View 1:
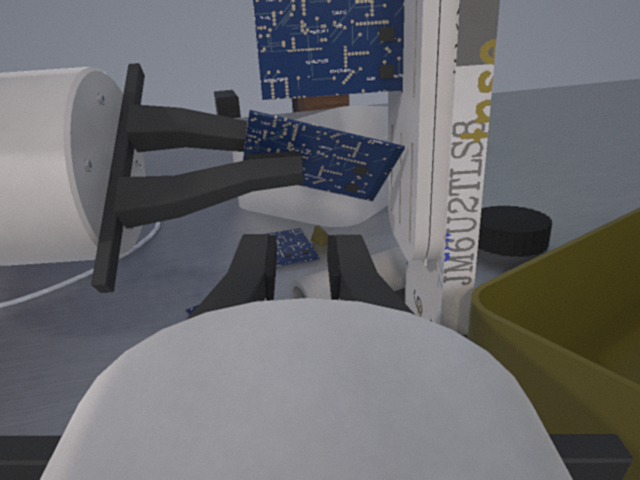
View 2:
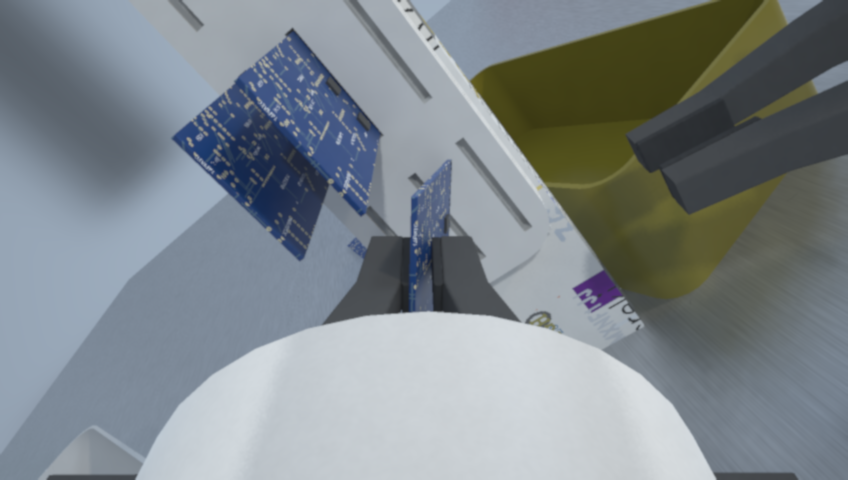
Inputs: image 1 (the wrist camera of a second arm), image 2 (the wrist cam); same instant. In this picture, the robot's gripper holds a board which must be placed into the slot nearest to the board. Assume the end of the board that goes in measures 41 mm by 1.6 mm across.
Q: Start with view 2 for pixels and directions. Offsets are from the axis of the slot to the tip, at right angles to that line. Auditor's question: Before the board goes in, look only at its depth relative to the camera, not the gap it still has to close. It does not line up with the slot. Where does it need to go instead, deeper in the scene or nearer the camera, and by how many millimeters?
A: Deeper in the scene, 3 mm
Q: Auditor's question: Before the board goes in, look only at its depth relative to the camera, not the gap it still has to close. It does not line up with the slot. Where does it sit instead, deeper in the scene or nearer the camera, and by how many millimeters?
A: Nearer the camera, 3 mm
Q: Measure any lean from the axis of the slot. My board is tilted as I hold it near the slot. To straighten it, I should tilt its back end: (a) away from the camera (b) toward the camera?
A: a
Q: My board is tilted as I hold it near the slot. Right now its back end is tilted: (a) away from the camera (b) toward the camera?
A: b
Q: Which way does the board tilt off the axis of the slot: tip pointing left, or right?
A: Right
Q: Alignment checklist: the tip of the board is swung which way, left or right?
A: right
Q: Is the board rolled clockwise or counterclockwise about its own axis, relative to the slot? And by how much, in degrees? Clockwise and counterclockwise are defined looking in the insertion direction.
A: Clockwise, 38 deg
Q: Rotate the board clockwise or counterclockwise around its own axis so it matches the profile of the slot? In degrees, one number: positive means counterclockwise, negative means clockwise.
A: 38
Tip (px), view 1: (387, 176)
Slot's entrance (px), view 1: (400, 180)
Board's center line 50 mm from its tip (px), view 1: (277, 151)
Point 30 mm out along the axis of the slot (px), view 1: (333, 185)
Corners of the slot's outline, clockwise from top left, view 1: (400, 132), (402, 133), (400, 226), (398, 223)
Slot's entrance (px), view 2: (448, 218)
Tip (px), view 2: (447, 218)
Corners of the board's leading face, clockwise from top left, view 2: (447, 159), (452, 160), (447, 274), (443, 273)
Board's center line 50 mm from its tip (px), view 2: (422, 263)
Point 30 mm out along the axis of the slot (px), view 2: (453, 262)
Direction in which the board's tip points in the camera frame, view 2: [0.17, -0.27, 0.95]
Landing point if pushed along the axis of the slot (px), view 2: (446, 211)
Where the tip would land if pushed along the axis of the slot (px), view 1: (401, 175)
